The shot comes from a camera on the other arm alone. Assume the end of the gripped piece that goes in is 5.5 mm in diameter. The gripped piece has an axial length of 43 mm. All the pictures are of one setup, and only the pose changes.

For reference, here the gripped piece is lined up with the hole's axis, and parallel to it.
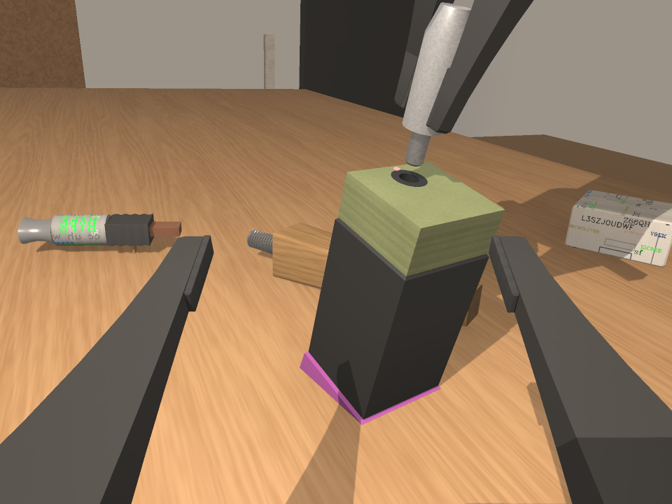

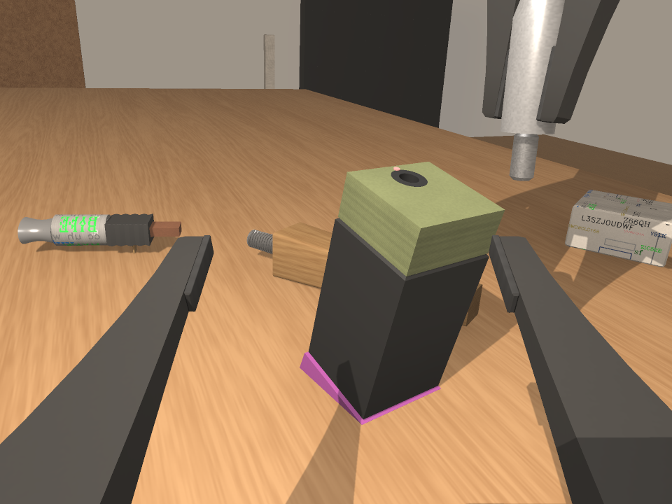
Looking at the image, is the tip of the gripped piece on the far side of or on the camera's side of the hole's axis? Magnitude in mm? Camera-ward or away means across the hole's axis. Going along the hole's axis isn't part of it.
Camera's side, 20.6 mm

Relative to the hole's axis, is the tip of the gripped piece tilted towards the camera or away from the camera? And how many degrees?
Towards, 13°

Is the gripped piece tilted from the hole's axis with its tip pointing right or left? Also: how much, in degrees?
Right, 13°

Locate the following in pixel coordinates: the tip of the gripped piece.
x=520, y=179

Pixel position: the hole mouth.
x=409, y=178

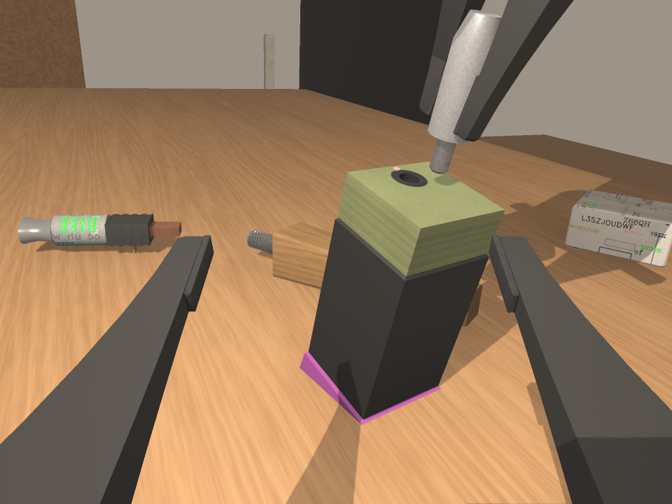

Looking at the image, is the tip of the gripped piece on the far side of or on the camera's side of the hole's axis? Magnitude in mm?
Camera's side, 0.4 mm

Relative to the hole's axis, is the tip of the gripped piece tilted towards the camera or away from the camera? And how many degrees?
0°

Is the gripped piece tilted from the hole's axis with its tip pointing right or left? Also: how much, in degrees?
0°

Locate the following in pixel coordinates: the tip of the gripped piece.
x=437, y=171

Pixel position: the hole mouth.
x=409, y=178

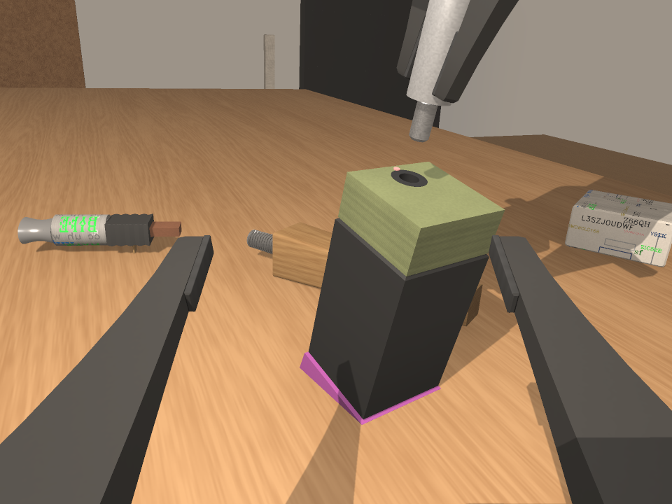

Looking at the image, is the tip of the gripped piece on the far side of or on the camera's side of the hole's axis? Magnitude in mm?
Camera's side, 5.9 mm

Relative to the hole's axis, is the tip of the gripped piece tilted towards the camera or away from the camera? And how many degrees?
Towards, 5°

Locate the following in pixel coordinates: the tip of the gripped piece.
x=418, y=139

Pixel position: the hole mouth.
x=409, y=178

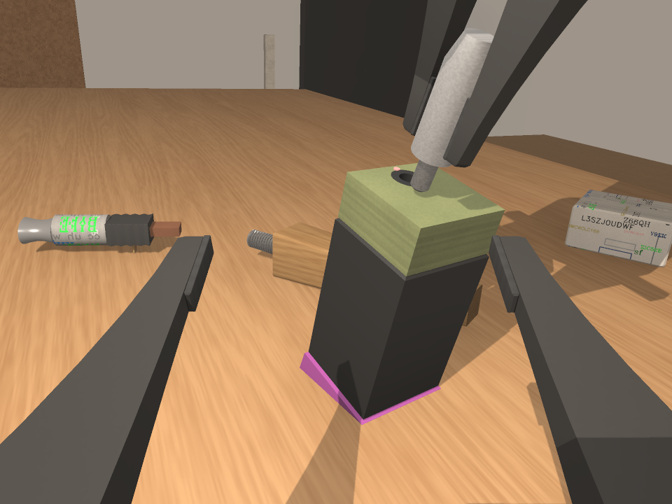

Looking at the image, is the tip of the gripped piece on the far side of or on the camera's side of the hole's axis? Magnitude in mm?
Camera's side, 10.0 mm

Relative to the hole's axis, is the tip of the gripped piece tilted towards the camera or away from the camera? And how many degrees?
Away, 8°

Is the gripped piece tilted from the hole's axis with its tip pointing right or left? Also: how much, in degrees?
Left, 5°

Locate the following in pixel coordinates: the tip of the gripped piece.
x=418, y=187

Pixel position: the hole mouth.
x=409, y=178

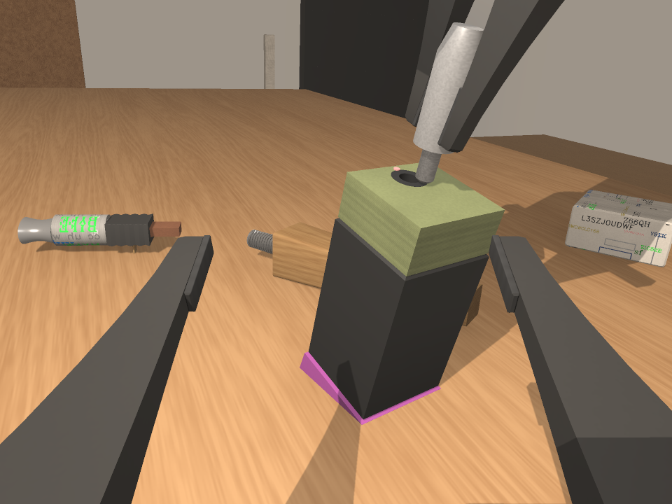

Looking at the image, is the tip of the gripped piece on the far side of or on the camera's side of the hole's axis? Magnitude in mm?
Camera's side, 1.3 mm

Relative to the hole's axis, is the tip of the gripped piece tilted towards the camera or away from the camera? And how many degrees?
0°

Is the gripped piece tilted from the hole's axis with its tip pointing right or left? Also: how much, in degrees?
0°

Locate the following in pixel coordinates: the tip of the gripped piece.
x=423, y=180

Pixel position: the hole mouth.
x=409, y=178

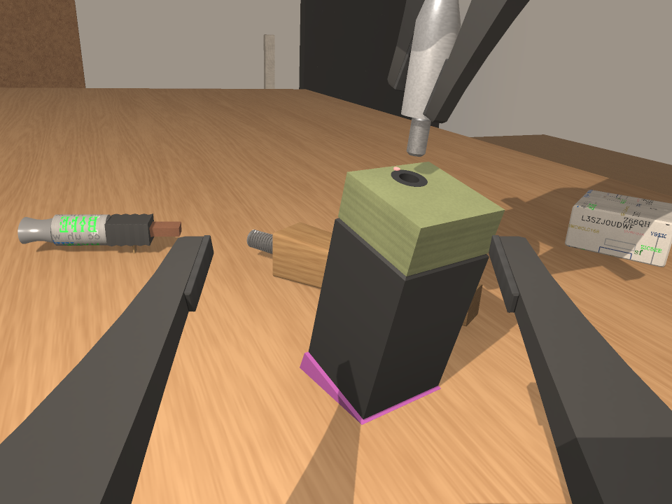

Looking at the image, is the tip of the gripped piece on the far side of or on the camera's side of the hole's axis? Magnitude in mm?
Far side, 1.5 mm

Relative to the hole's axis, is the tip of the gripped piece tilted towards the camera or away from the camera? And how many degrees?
Towards, 10°

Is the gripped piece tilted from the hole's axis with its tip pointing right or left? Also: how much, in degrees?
Right, 5°

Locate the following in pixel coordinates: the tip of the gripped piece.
x=415, y=155

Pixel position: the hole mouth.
x=409, y=178

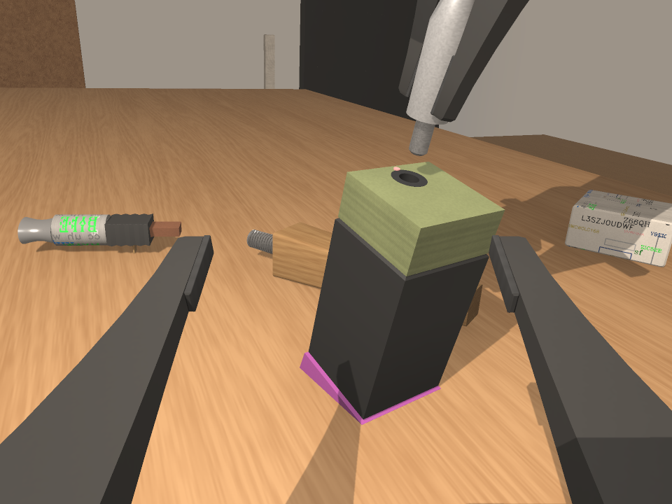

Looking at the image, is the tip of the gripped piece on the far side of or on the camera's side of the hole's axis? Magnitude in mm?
Far side, 1.5 mm

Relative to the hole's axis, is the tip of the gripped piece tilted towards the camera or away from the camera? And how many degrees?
0°

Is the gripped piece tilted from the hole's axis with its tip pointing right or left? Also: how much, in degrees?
0°

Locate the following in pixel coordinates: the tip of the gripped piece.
x=417, y=153

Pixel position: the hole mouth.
x=409, y=178
